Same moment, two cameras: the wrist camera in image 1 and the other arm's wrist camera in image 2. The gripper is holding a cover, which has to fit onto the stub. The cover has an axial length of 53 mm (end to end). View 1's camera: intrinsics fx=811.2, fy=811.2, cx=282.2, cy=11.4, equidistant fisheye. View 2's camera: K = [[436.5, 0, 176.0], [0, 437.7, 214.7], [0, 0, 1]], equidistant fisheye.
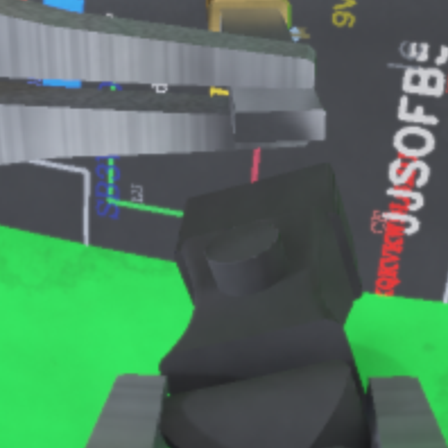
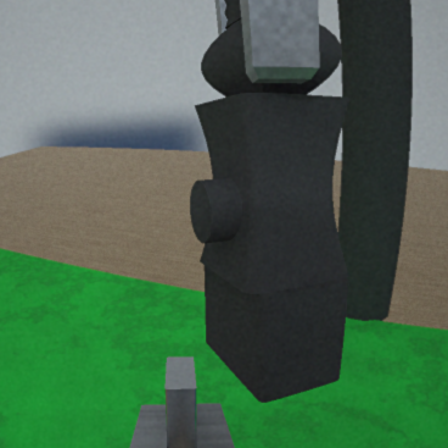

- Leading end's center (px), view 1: (269, 220)
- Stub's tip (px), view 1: (279, 126)
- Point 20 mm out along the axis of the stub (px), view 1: (302, 206)
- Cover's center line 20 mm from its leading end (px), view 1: (269, 313)
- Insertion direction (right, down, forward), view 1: [-0.11, -0.25, 0.96]
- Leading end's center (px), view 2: (267, 361)
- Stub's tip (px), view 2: (180, 371)
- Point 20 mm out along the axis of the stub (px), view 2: (177, 224)
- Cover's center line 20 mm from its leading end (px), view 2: (270, 212)
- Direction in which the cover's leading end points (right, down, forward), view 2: [0.04, 0.99, 0.16]
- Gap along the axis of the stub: 1.6 mm
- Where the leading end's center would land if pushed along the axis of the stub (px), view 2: (267, 371)
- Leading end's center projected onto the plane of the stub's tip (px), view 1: (268, 214)
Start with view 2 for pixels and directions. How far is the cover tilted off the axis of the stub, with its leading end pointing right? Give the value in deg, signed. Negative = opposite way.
0.5
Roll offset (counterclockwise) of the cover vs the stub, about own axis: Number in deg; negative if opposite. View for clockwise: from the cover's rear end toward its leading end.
17.0
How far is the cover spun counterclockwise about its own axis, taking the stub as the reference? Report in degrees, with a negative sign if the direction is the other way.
17.0
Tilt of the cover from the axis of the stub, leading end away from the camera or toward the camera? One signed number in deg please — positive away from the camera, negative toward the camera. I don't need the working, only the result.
5.8
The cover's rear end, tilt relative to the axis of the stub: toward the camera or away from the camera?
Toward
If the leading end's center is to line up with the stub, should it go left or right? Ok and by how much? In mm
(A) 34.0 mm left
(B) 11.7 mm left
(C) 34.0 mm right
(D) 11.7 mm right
B
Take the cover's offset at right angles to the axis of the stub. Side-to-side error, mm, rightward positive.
11.7 mm
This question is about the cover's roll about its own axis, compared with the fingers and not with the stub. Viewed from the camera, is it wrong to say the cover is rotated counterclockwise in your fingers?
No
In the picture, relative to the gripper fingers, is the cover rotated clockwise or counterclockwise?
It's rotated counterclockwise.
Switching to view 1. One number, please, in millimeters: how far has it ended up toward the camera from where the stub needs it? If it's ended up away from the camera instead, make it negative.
-11.1 mm
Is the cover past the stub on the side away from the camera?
Yes
